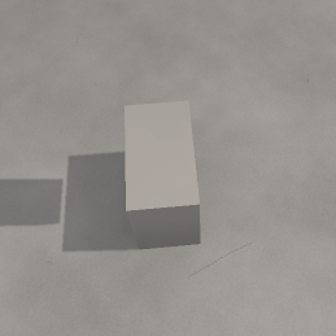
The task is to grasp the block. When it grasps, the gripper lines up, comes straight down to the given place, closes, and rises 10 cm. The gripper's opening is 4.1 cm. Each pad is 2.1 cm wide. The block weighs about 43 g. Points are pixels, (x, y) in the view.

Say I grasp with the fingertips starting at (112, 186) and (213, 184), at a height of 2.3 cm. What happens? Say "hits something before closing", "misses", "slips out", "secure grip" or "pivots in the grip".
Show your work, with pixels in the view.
Way in: clear.
The fingers overlap it by 1.6 cm from their tips.
Width at the pads: 2.7 cm
Once gripped, the pads press on it head-on.
Weight: about 43 g
Center of mass: (163, 176), 0.6 cm horizontally from the middle of where it's gripped
The pads can hold that.
Answer: secure grip
